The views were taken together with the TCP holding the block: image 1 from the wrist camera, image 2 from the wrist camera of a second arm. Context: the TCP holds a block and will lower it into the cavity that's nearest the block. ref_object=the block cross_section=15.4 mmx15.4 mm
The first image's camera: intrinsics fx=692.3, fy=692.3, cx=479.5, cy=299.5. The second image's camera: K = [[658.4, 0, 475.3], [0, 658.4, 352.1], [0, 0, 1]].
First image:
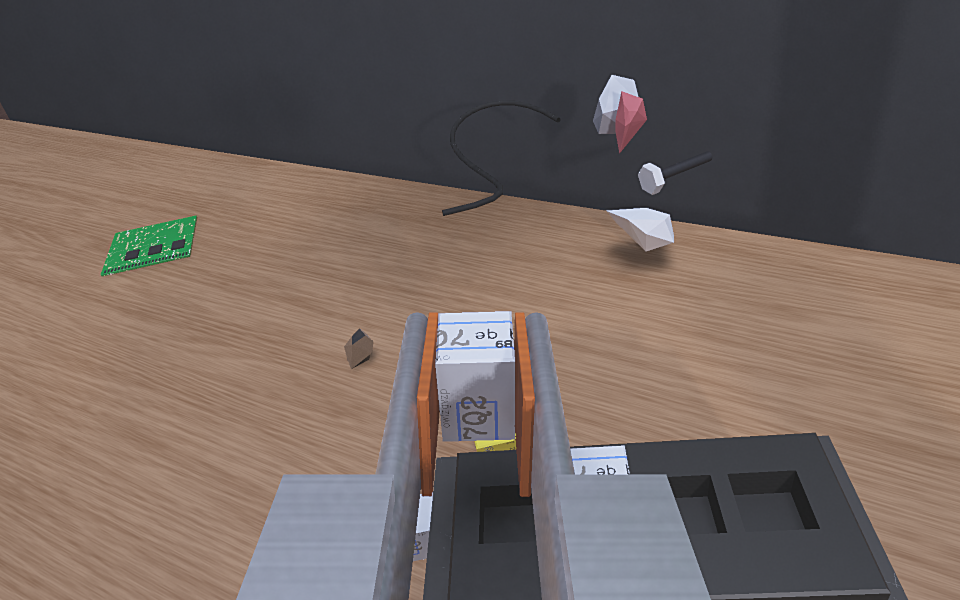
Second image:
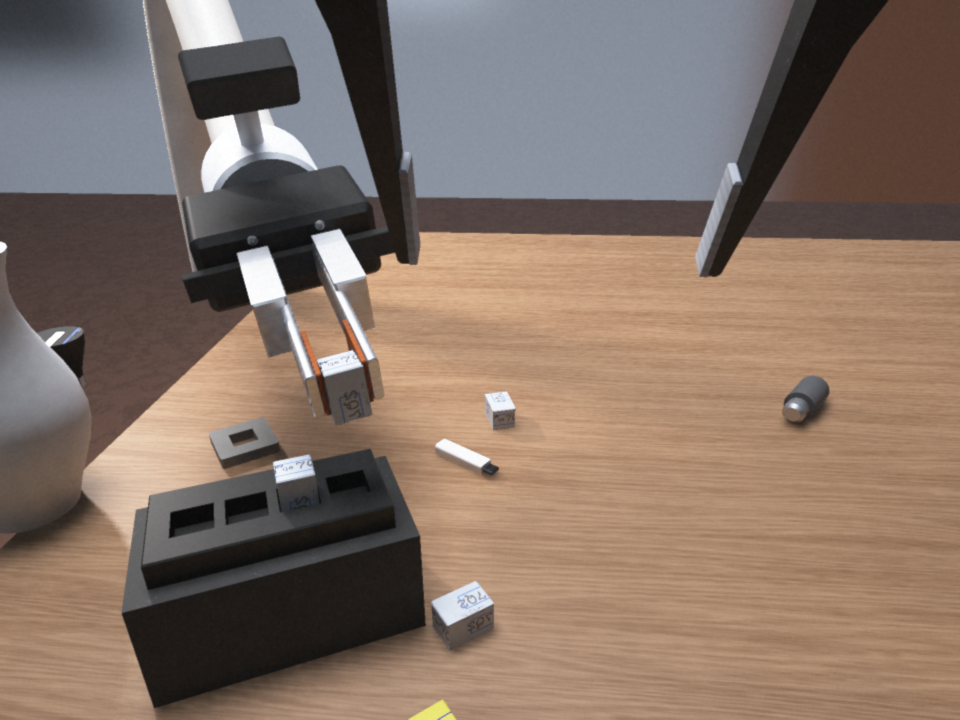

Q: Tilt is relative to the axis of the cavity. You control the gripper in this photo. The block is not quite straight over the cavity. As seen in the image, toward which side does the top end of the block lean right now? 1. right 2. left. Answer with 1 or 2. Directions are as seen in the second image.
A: 2
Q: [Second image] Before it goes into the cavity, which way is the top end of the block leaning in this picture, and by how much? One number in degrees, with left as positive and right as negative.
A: 5.0°
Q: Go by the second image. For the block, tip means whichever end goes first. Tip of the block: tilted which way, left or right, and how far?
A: 5.0° to the right
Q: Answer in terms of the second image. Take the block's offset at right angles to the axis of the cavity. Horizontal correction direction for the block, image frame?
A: left
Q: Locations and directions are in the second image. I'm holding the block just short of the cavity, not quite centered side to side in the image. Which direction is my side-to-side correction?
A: Leftward.
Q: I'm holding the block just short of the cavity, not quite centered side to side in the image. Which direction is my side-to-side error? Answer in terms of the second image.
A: Rightward.
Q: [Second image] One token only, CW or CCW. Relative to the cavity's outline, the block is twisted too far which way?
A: CCW
